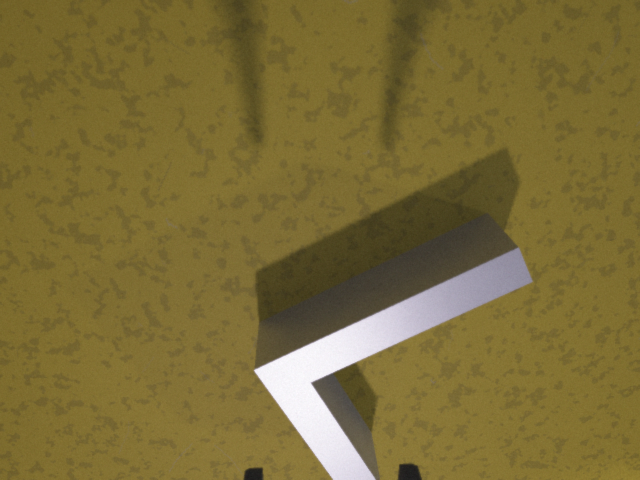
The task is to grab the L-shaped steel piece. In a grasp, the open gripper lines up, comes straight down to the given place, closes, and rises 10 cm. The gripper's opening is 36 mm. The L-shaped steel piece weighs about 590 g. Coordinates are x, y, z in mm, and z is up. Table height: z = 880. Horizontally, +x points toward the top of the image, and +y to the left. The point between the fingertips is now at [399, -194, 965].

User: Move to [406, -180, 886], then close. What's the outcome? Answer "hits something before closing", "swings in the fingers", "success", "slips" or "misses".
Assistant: hits something before closing

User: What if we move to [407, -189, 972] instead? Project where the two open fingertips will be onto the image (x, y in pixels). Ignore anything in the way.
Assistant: [241, 479] and [386, 475]

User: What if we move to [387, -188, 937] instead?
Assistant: [251, 434] and [363, 432]
